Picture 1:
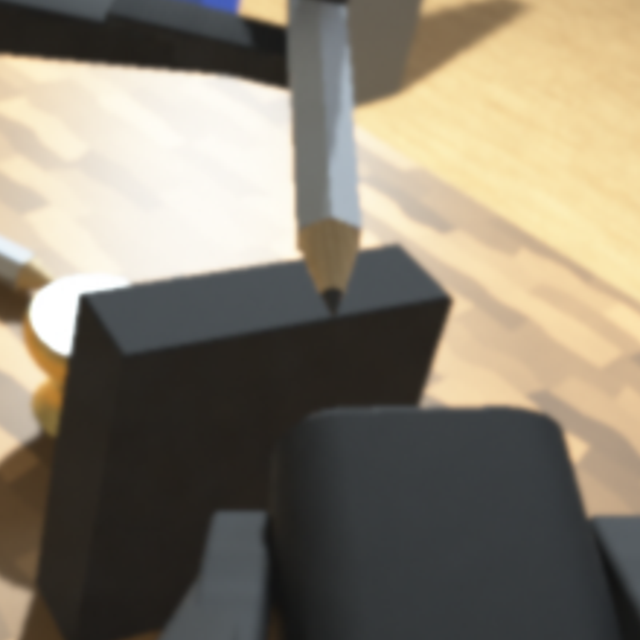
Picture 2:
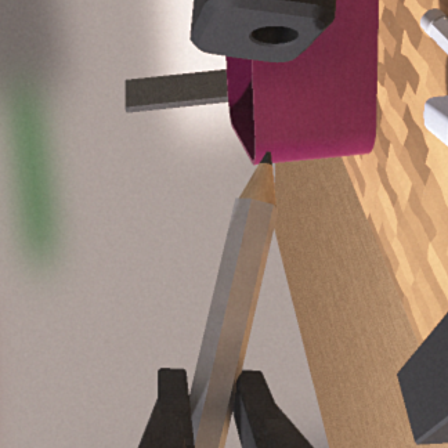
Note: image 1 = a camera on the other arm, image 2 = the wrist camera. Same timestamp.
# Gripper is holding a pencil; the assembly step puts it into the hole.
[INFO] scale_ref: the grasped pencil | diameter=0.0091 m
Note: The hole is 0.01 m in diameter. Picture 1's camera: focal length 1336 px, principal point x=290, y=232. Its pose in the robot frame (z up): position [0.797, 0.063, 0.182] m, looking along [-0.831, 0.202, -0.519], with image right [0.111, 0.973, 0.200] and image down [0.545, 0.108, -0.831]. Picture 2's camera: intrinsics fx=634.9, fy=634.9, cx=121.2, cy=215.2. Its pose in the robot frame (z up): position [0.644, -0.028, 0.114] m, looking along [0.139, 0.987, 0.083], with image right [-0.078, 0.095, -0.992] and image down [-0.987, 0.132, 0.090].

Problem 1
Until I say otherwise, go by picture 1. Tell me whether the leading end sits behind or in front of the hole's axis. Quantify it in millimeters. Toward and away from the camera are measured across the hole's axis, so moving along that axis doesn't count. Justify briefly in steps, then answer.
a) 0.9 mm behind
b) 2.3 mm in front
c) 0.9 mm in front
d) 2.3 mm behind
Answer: Picture 1: leading end at x=333, y=312, hole at x=390, y=499
Picture 2: leading end at x=268, y=151, hole at x=274, y=36
Let g be the gap along the axis, d the offset away from picture 1's camera, and s the offset to the right in picture 1
s ≈ -3.4 mm
In picture 1 it looks 22.1 mm out along the axis: 0.82 g - 0.57 d - 0.01 s = 22.1
In picture 2 it looks 0.7 mm across the axis (right is positive): 0.9 d - 0.44 s = 0.7
Solving: g = 26.3 mm, d = -0.9 mm
=> c
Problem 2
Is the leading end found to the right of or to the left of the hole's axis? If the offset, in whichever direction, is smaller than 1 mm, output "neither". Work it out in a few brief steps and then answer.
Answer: Leading end at x=333, y=312, hole at x=390, y=499
Gap along the axis ≈ 26.2 mm
Pushed straight in, it lands at x=357, y=498
Its miss has a component of 32.7 px to the left
Scale that way ≈ 9.67 px/mm
Offset = 32.7 / 9.67 = 3.4 mm
=> Left
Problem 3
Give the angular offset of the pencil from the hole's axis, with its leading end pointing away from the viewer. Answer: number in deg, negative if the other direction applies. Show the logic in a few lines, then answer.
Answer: Leading end at x=333, y=312
50 mm back along its center line: x=316, y=22
If it were straight, that would be at x=300, y=59
The difference has a component of 36.3 px toward the viewer
At about 5.74 px/mm, that's 36.3 / 5.74 = 6.3 mm
Its tail end leans asin(6.3 / 50) = 7° that way, so its leading end points away from the viewer
=> 7
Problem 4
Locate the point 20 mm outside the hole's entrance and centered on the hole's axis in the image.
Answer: x=368, y=353
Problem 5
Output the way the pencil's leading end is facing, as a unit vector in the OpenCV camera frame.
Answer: [0.03, 0.78, -0.63]
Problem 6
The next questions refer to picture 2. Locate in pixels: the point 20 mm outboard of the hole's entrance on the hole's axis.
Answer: x=267, y=127
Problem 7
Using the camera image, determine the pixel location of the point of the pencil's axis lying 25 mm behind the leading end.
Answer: x=241, y=271
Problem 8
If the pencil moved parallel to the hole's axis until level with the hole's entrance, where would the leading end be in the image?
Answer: x=278, y=30
